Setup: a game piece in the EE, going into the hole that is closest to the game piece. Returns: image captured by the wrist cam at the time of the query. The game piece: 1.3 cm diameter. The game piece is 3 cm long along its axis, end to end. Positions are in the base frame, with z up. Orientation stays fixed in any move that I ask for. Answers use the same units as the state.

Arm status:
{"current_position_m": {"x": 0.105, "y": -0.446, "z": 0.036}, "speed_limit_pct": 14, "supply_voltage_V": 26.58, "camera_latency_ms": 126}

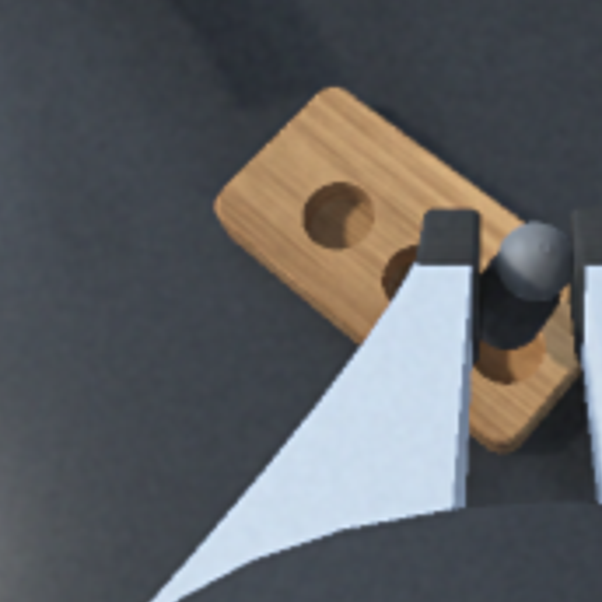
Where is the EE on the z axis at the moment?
0.036
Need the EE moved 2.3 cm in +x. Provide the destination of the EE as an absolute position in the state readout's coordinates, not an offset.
{"x": 0.128, "y": -0.446, "z": 0.036}
